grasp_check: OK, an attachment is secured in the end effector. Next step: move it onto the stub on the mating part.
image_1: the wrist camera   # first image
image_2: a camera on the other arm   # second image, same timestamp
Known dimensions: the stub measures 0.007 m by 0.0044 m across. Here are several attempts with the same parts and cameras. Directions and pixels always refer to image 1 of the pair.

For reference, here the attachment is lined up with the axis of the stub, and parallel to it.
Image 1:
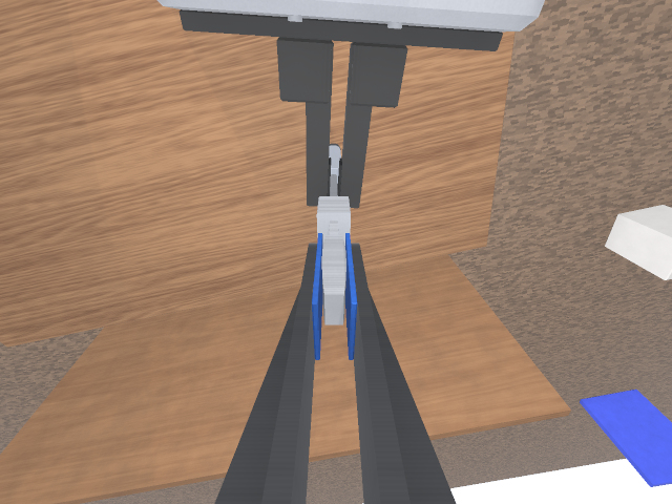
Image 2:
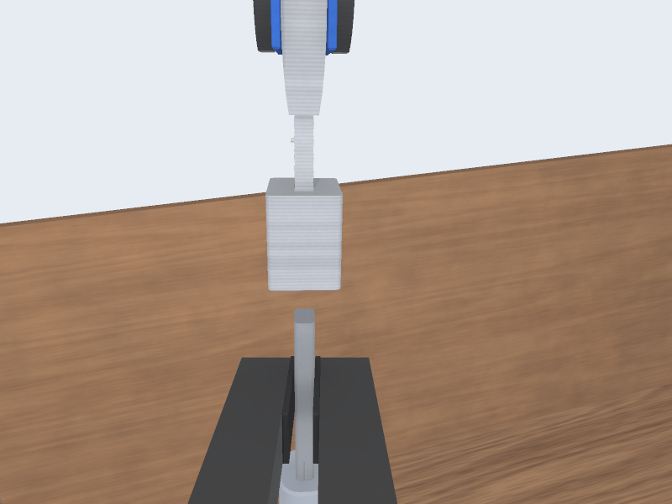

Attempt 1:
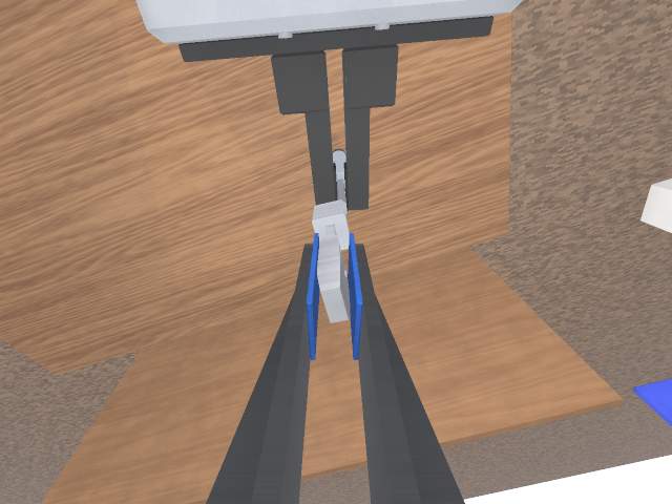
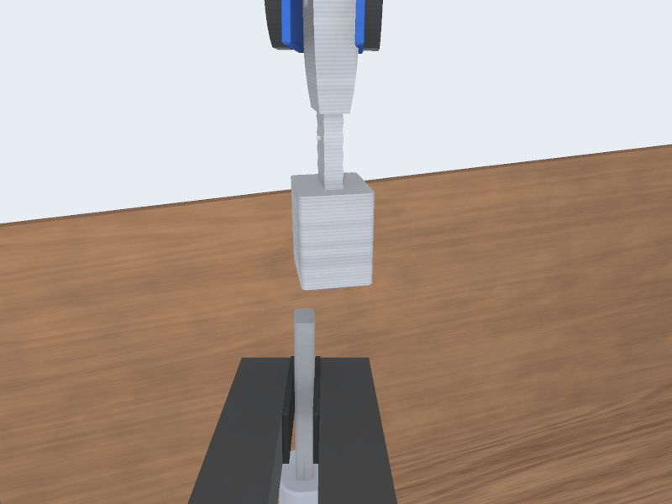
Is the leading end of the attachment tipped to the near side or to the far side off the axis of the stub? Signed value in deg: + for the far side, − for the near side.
3
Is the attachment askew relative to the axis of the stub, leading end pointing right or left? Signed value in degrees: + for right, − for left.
-1
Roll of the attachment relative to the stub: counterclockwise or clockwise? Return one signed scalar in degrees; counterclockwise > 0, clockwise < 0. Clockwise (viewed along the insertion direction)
6
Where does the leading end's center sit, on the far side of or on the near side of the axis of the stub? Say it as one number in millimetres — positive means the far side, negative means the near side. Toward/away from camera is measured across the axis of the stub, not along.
0.8
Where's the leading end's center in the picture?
(331, 218)
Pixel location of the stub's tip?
(342, 208)
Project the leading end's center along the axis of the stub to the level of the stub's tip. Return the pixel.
(331, 210)
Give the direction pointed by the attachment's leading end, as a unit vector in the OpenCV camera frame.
[-0.02, -0.48, 0.88]
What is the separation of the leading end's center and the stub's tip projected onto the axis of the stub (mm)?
10.0 mm

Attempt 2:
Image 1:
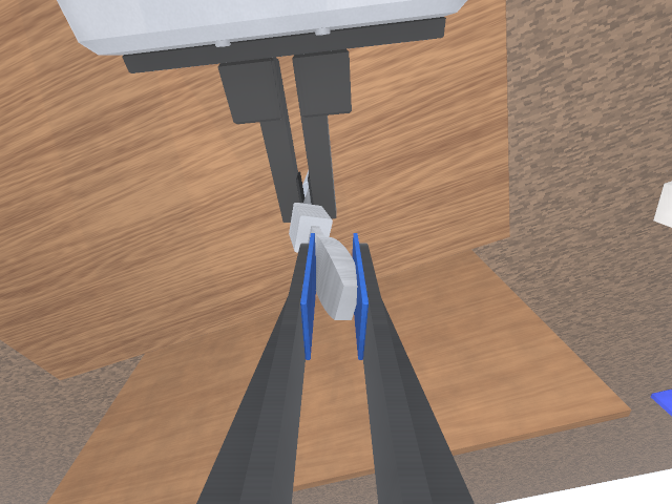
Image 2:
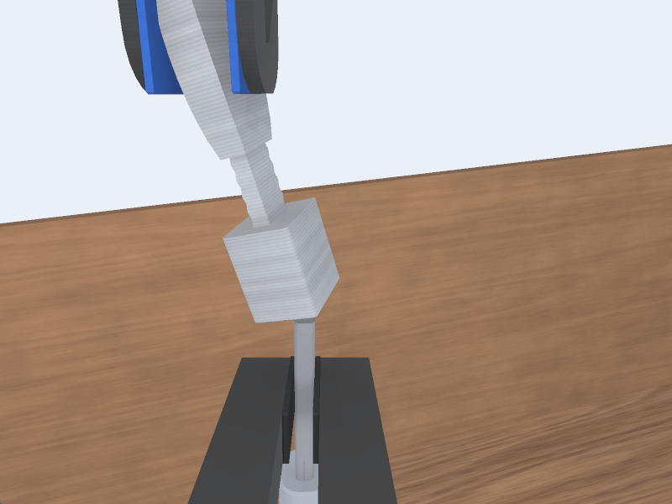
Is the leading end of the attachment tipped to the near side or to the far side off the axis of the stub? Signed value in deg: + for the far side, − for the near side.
8
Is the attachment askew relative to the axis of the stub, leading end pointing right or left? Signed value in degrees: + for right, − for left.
-15
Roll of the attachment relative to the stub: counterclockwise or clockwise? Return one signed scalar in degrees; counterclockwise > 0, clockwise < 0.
-21
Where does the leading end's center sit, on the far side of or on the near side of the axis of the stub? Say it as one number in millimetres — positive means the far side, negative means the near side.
-1.4
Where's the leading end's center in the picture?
(305, 220)
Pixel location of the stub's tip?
(304, 219)
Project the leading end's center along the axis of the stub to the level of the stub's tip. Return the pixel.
(306, 217)
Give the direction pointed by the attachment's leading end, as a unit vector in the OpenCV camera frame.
[-0.26, -0.45, 0.85]
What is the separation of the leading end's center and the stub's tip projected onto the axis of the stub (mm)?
4.2 mm
